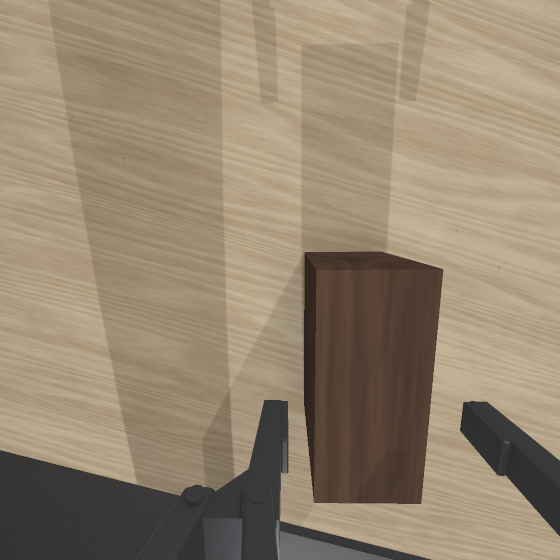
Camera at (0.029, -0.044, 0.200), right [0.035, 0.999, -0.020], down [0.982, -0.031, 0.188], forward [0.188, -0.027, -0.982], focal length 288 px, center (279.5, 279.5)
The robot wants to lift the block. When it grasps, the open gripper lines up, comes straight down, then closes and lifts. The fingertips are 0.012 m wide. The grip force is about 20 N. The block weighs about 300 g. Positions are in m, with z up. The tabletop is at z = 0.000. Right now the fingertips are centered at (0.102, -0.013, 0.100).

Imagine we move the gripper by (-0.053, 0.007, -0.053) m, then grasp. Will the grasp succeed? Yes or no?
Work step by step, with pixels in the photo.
Open fingertips: (297, 260) and (423, 260)
Their height above the table: 0.047 m
Way in: clear.
The fingers overlap it by 0.033 m from their tips.
Width at the pads: 0.052 m
Once gripped, the pads press on it head-on.
Weight: about 300 g
Center of mass: (352, 356), 0.057 m horizontally from the middle of where it's gripped
The pads can hold that.
Answer: Yes
